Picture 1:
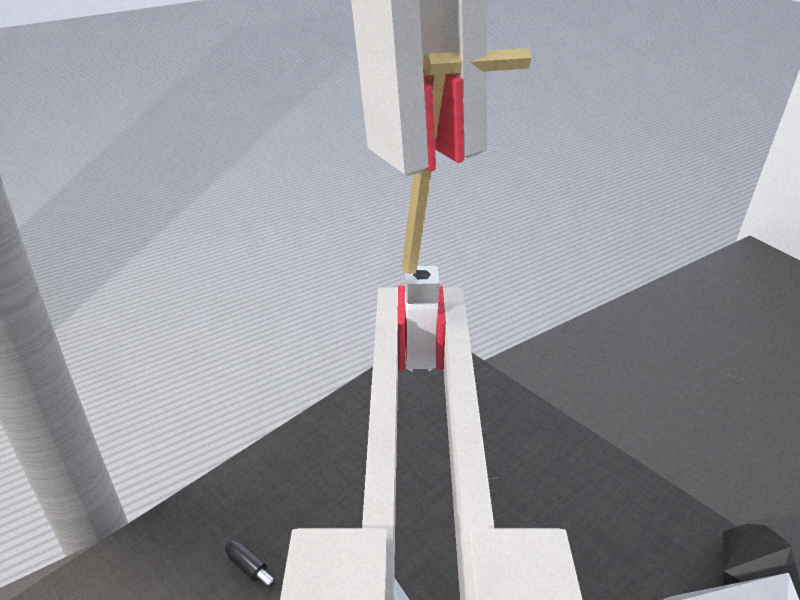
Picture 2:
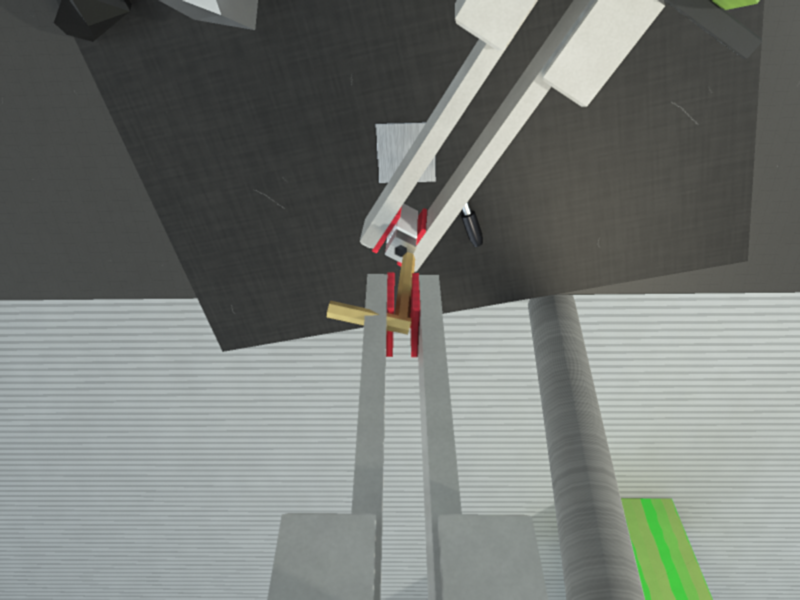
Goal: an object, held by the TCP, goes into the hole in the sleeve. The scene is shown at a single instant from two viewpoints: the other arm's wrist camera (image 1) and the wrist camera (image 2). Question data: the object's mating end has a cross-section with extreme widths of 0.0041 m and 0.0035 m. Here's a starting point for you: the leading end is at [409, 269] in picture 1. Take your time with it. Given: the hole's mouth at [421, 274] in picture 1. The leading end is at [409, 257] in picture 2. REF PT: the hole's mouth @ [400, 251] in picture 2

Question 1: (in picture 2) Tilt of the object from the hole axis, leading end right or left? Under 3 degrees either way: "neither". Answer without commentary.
neither
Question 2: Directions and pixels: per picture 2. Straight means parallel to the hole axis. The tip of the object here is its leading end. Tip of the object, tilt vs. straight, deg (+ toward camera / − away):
-10°
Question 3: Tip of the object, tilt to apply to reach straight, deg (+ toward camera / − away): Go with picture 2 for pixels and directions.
10°
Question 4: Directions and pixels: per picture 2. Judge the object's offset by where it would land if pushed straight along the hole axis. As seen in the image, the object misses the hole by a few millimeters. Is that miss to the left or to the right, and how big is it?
To the right, 2.7 mm
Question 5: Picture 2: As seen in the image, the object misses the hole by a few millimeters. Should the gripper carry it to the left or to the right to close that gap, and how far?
To the left, 2.7 mm
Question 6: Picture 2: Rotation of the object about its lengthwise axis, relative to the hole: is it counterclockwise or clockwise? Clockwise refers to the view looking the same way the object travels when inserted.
Counterclockwise
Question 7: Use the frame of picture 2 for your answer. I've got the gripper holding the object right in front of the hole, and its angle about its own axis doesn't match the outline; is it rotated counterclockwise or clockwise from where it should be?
It's rotated 16° counterclockwise from where it should be.
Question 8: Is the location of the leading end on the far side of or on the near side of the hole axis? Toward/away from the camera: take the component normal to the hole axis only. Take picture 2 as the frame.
Far side
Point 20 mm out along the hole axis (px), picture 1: [423, 200]
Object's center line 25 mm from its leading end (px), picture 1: [421, 182]
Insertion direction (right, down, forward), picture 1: [0.00, 0.79, 0.61]
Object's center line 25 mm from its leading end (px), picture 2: [405, 286]
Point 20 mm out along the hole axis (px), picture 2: [397, 283]
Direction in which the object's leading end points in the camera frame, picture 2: [0.04, -0.38, 0.93]
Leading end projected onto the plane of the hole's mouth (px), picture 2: [409, 255]
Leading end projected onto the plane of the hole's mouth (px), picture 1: [409, 275]
